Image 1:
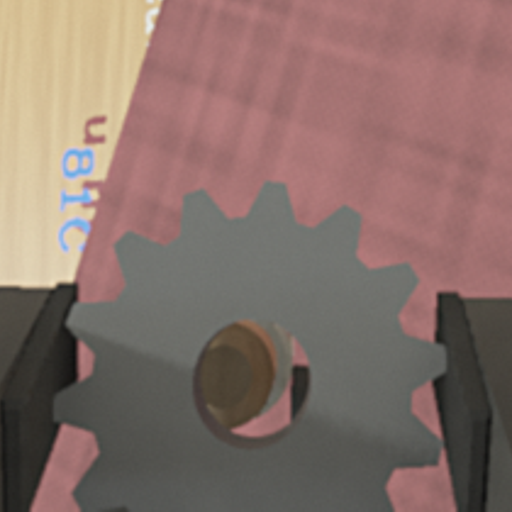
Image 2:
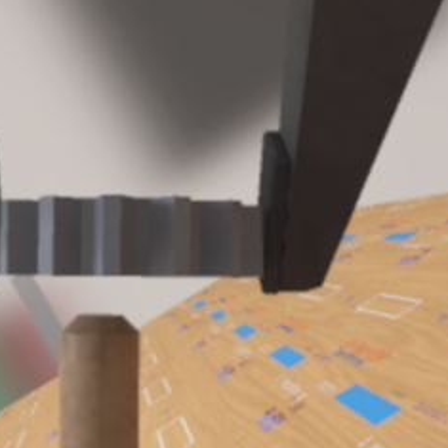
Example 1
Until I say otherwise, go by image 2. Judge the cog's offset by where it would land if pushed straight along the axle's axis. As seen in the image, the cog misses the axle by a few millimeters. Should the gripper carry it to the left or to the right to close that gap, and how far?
To the left, 2.7 mm
